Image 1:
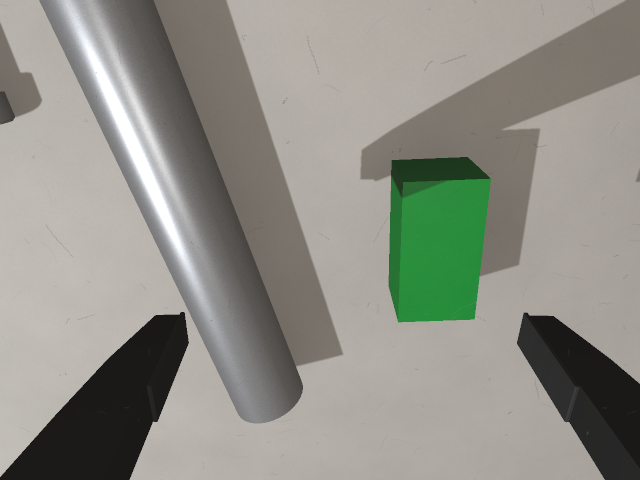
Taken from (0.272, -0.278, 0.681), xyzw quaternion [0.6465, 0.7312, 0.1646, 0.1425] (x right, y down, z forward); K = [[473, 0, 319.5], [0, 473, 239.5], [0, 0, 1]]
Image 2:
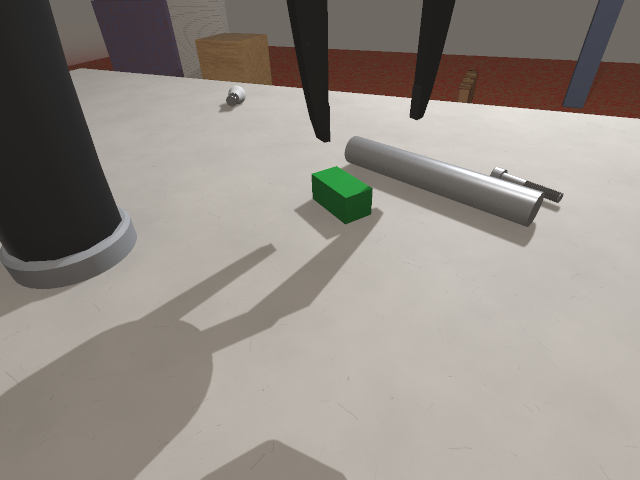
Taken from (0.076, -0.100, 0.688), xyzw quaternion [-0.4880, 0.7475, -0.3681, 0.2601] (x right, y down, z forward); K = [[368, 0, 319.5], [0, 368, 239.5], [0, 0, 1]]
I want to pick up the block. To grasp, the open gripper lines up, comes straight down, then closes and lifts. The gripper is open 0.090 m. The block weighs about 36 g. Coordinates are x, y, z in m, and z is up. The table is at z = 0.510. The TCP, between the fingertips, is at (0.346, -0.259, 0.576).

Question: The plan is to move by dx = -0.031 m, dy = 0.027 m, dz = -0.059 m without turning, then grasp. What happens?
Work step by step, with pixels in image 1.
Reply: Open fingertips: (304, 167) and (554, 168)
Their height above the table: 0.007 m
Way in: clear.
The fingers overlap it by 0.020 m from their tips.
Width at the pads: 0.028 m
Once gripped, the pads press on it head-on.
Weight: about 36 g
Center of mass: (432, 239), 0.026 m horizontally from the middle of where it's gripped
The pads can hold that.
Answer: It's held firmly, and lifts cleanly.
